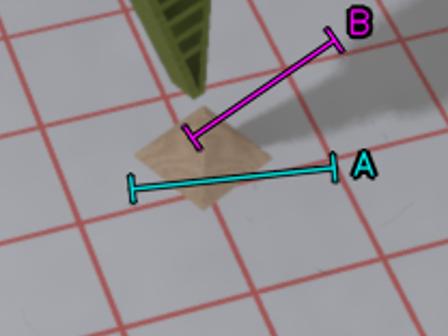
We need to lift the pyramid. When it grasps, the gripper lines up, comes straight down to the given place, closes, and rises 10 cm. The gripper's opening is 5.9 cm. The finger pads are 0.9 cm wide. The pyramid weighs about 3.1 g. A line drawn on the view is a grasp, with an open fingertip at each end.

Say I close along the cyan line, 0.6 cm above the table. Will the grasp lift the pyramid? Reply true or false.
false
